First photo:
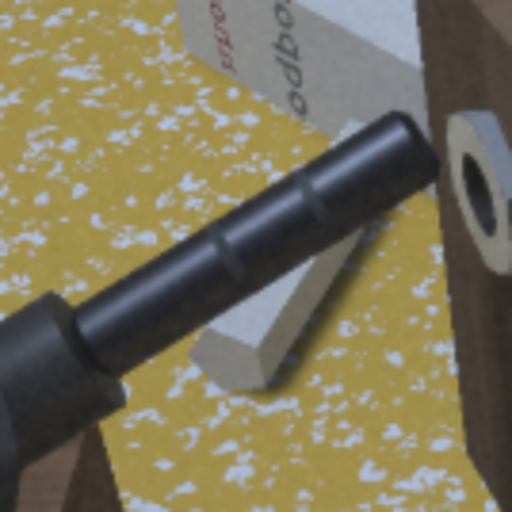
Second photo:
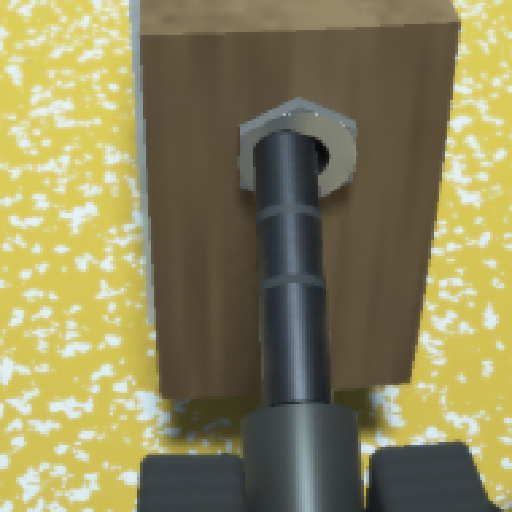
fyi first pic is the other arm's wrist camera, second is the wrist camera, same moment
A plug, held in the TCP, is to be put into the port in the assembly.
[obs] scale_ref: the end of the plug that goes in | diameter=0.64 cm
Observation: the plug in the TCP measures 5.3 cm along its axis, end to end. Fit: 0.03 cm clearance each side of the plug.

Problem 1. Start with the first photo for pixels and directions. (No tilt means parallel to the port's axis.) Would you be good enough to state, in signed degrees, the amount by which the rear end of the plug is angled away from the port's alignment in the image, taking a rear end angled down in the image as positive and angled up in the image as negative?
+15°

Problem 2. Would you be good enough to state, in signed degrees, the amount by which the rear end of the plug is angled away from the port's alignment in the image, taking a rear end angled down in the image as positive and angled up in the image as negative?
+15°

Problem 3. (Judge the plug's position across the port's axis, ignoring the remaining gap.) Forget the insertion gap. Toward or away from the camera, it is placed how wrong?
Too much toward the camera

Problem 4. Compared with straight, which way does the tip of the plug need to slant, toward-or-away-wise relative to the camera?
Away from the camera

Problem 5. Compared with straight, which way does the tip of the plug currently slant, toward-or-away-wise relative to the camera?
Toward the camera
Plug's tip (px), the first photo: (425, 138)
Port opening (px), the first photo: (479, 194)
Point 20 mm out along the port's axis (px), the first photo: (230, 270)
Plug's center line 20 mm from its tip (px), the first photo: (200, 278)
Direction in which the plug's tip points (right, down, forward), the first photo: [0.85, -0.53, 0.04]
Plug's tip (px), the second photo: (283, 140)
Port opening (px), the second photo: (297, 159)
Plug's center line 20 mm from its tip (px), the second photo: (294, 320)
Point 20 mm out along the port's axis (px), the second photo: (320, 290)
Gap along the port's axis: 0.32 cm
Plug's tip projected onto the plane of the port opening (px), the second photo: (280, 122)
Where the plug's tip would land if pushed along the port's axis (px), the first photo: (464, 127)

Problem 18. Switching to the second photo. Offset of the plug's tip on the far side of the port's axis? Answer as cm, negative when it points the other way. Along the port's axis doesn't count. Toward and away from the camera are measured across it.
-0.54

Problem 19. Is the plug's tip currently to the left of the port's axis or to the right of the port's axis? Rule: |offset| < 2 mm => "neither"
neither
